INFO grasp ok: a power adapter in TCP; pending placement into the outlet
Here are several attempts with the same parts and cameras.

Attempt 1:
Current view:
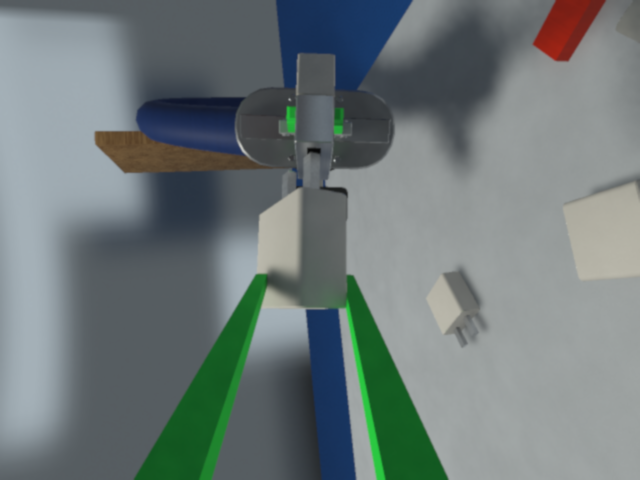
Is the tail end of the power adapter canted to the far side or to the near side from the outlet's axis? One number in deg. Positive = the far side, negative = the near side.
0

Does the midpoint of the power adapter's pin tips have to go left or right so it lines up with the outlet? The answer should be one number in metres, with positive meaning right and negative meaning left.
0.0058

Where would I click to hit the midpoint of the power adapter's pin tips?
[299, 164]

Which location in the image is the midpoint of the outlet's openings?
[313, 163]

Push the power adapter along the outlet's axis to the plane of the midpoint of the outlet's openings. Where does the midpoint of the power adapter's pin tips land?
[299, 164]

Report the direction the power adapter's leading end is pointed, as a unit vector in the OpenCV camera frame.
[0.01, -0.98, 0.19]

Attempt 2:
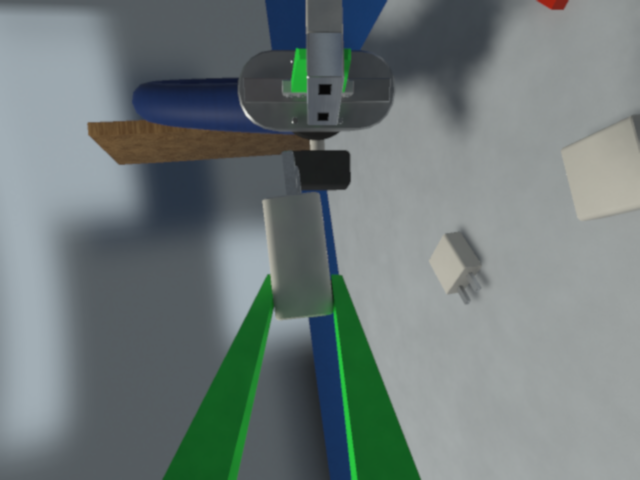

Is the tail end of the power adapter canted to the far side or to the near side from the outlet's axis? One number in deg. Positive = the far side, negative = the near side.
6

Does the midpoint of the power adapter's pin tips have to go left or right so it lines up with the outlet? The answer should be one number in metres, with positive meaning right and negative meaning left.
0.0141

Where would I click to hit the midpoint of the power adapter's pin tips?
[290, 161]

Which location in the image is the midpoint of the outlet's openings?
[323, 104]

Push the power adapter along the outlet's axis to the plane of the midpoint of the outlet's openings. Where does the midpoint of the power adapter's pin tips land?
[290, 95]

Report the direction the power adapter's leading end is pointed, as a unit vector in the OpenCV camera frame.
[-0.12, -0.99, 0.06]

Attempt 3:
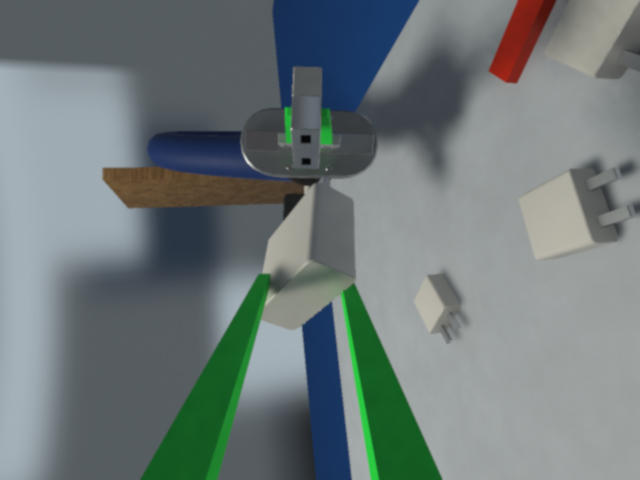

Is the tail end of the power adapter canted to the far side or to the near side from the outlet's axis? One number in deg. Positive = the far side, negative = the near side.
-25

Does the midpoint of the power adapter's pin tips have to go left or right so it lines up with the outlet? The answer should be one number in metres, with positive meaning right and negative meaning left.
-0.0032

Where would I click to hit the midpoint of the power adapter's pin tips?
[311, 196]

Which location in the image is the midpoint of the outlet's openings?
[306, 151]

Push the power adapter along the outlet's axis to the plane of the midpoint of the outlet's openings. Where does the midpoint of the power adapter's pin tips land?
[312, 144]

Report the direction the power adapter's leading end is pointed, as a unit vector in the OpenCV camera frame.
[0.04, -0.74, 0.68]

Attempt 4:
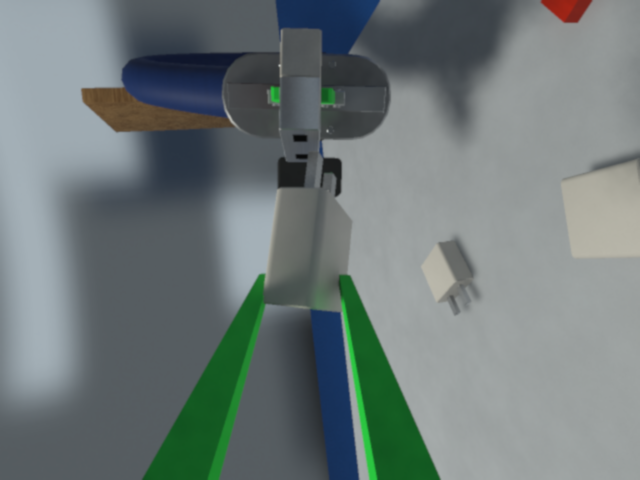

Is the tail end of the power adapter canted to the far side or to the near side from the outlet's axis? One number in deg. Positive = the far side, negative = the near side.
-6

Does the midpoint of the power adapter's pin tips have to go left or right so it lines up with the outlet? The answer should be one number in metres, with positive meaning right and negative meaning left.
-0.0094

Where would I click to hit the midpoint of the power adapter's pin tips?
[323, 165]

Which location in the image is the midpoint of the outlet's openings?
[301, 148]

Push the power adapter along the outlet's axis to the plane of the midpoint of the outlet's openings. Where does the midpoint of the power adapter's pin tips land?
[323, 154]

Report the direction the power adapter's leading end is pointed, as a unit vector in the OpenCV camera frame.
[0.11, -0.98, 0.18]

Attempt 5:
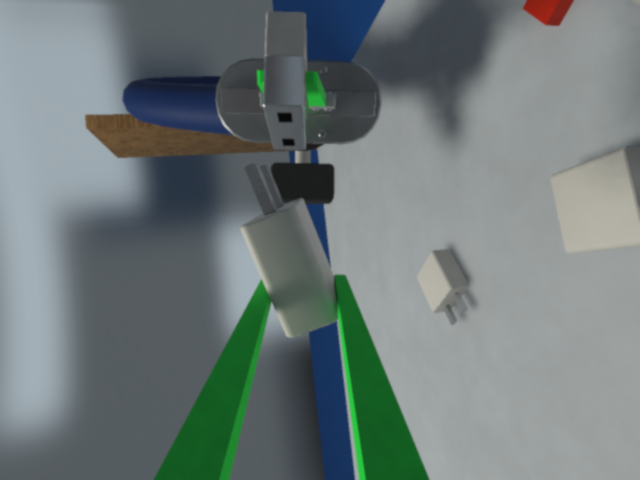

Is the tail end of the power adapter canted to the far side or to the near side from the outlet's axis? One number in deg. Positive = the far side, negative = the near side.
16

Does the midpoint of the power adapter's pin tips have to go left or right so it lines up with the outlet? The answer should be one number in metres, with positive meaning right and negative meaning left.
0.0110

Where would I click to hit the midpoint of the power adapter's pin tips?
[257, 165]

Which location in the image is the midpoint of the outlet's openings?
[286, 130]

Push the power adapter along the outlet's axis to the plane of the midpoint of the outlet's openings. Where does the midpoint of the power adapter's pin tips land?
[258, 122]

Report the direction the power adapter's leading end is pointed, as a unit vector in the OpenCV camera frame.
[-0.36, -0.92, -0.16]

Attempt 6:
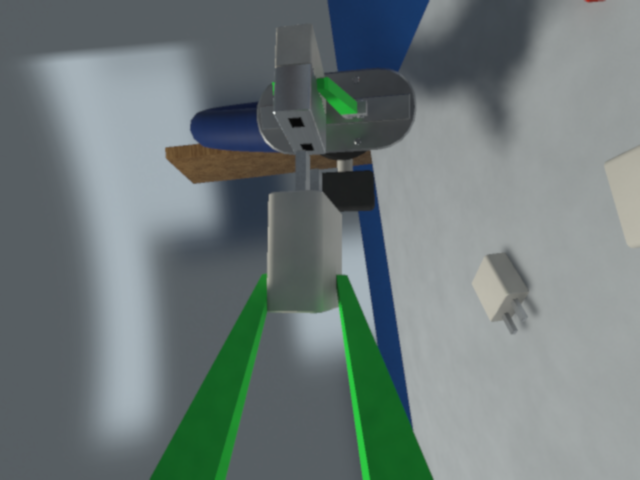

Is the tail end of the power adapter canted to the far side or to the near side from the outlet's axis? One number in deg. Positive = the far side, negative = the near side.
4

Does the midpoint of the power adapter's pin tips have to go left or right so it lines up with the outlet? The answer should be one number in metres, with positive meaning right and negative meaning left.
-0.0034

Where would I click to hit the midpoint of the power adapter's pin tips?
[310, 162]

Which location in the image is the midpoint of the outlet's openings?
[302, 135]

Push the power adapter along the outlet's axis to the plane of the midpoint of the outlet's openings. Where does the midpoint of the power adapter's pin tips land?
[310, 135]

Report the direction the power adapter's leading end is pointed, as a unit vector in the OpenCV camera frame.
[0.00, -0.99, 0.13]

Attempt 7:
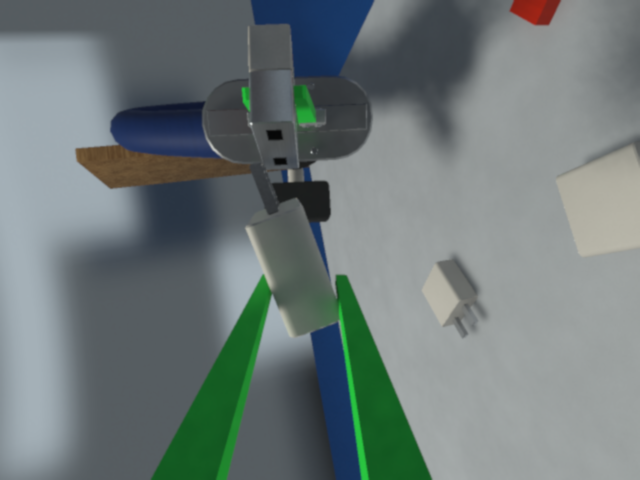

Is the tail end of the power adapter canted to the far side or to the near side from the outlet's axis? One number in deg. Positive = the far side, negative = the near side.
21

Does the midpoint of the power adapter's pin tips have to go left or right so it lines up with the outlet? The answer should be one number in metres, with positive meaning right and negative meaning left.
0.0078

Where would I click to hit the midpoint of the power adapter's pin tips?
[257, 164]

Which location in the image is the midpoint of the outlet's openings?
[277, 149]

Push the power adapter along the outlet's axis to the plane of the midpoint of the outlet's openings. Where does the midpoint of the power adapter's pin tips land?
[256, 150]

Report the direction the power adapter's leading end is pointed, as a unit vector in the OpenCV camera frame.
[-0.34, -0.92, -0.20]

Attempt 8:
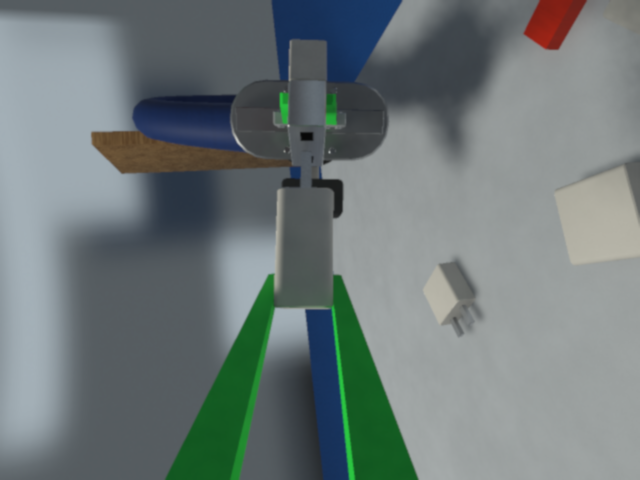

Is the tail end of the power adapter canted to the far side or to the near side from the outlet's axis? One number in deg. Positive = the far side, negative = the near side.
0

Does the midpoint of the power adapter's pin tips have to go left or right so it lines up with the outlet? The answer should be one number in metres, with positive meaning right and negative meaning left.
0.0000

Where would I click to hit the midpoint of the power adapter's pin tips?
[306, 164]

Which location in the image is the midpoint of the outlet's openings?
[307, 148]

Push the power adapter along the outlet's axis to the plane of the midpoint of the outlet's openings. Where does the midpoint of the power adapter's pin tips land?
[307, 148]

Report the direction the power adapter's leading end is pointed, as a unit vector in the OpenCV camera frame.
[0.01, -0.98, 0.19]
